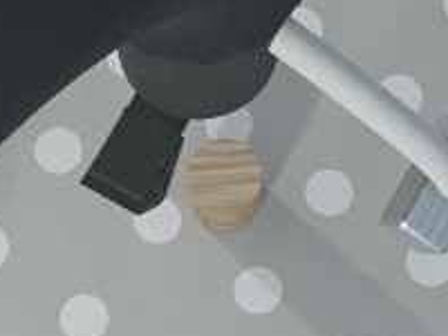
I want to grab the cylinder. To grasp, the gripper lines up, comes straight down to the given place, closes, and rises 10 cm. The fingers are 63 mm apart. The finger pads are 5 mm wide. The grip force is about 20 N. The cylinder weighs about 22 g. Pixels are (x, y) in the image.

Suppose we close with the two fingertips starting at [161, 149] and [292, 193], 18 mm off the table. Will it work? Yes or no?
Yes
